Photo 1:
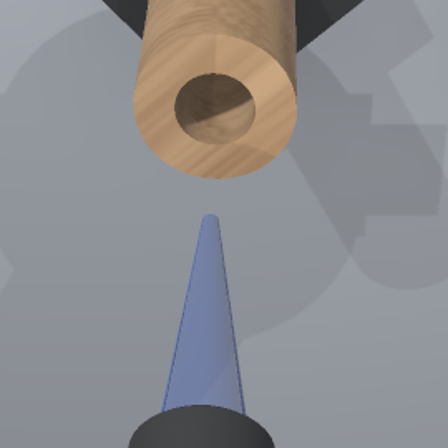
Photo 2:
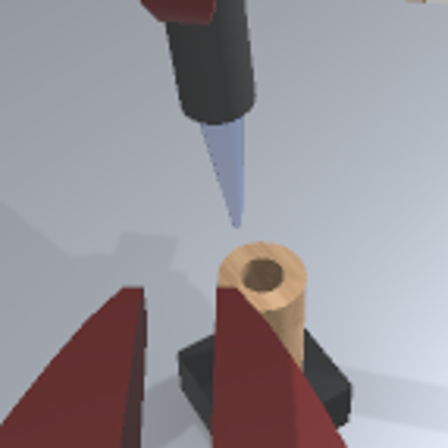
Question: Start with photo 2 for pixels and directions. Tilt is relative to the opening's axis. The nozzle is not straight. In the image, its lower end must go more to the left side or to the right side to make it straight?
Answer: left

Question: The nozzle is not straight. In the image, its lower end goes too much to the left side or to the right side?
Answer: right

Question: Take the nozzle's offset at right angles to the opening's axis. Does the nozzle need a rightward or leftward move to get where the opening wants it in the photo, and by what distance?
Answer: Rightward, 6 mm

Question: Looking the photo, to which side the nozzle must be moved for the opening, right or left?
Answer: Right

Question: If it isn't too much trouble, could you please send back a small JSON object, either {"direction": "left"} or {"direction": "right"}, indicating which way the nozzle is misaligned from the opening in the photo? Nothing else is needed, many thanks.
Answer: {"direction": "left"}

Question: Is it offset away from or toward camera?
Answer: Away
